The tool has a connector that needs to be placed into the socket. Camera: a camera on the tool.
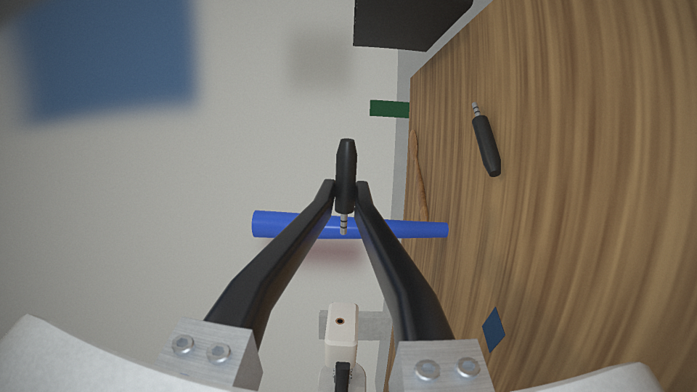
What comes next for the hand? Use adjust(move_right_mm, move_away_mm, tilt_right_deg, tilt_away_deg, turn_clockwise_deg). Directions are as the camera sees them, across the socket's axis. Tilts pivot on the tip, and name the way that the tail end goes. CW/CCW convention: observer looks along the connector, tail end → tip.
adjust(0.1, 0.0, 0, 0, 0)
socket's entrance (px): (340, 321)
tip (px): (343, 233)
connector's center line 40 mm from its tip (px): (346, 159)
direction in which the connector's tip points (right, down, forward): [-0.04, 0.91, 0.42]
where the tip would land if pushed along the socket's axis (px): (339, 321)
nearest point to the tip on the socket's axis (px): (343, 233)
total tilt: 0°
